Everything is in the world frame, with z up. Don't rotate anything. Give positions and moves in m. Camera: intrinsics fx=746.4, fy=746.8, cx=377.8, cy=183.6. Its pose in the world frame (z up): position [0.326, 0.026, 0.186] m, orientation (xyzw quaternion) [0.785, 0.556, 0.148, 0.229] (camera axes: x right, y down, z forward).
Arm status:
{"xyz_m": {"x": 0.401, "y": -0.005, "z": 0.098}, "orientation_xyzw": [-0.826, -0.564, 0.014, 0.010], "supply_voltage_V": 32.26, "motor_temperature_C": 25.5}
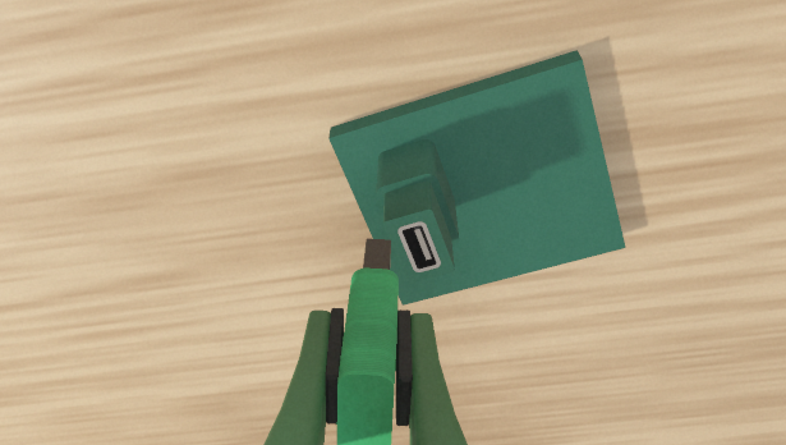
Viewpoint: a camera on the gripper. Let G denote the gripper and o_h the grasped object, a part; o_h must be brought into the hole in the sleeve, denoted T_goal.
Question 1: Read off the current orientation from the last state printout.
[-0.826, -0.564, 0.014, 0.010]
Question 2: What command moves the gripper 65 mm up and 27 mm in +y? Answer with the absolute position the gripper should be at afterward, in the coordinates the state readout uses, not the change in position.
{"x": 0.401, "y": 0.022, "z": 0.163}
